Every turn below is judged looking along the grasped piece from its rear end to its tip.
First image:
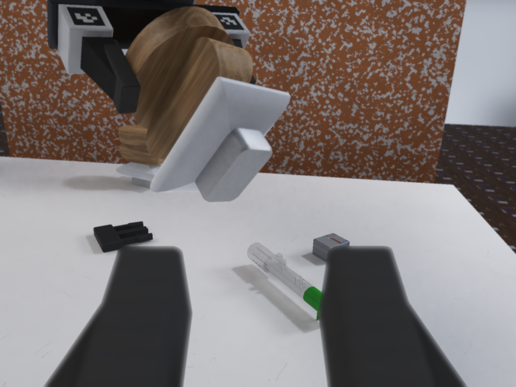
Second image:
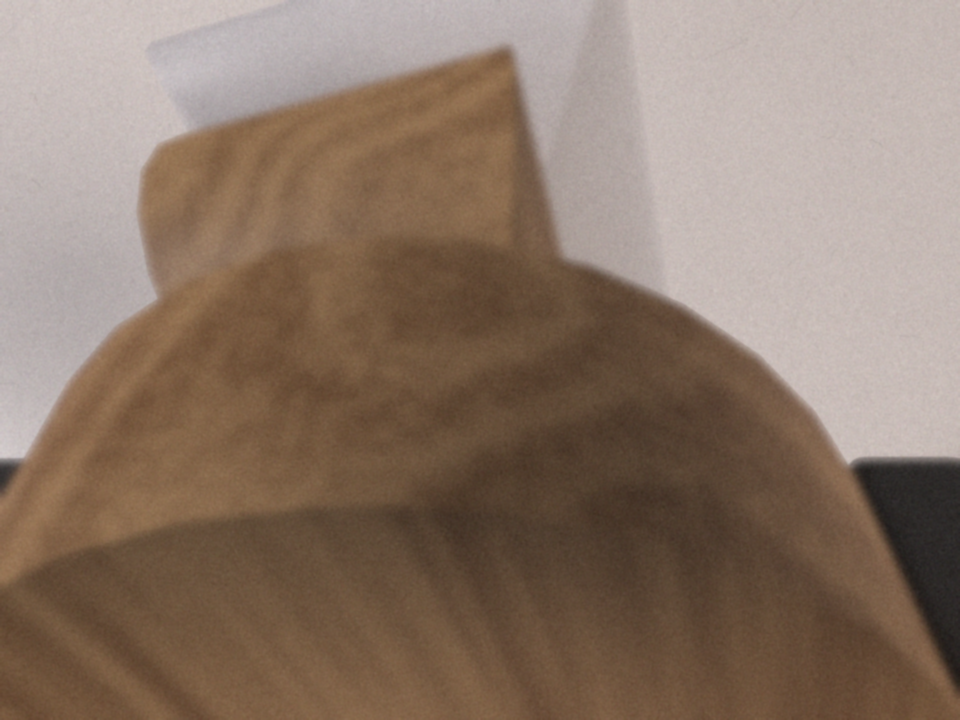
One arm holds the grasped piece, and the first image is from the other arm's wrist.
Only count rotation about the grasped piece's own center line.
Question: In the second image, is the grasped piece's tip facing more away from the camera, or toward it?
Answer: Away
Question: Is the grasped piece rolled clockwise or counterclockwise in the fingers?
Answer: Counterclockwise
